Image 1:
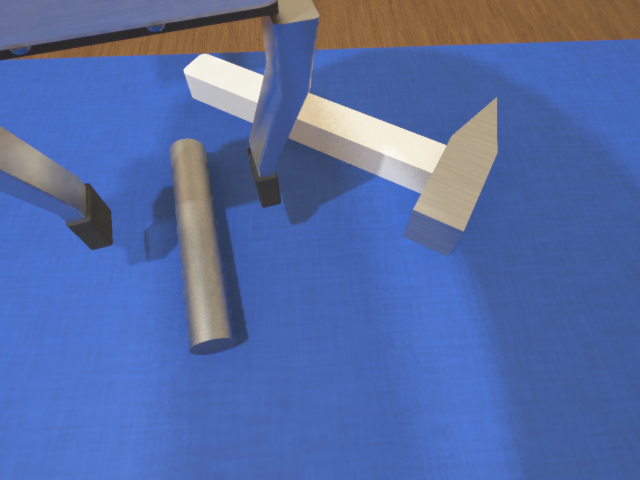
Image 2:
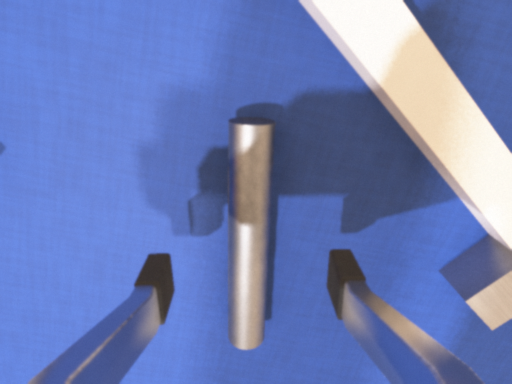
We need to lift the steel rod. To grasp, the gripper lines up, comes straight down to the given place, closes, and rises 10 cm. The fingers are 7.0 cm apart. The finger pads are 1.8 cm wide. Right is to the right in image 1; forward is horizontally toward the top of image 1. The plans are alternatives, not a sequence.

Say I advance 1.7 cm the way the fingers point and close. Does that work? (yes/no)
no

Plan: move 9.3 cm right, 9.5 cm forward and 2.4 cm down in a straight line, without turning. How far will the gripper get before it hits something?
About 8.8 cm

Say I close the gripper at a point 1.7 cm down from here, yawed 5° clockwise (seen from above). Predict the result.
It slips out of the fingers as they lift.

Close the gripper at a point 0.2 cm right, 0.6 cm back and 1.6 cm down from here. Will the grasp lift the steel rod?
No

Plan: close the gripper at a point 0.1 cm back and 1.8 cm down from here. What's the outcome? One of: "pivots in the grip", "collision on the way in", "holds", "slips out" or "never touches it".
slips out

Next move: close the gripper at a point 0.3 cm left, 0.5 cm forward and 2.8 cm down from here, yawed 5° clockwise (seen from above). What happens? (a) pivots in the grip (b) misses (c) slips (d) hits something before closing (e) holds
e

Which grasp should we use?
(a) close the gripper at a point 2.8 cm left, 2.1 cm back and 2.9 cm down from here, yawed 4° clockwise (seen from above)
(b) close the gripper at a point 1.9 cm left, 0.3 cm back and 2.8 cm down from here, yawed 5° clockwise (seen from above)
(b)

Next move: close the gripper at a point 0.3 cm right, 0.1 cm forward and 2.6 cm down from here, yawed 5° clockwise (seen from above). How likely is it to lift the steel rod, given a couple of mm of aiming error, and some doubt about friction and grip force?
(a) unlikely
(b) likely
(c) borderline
b
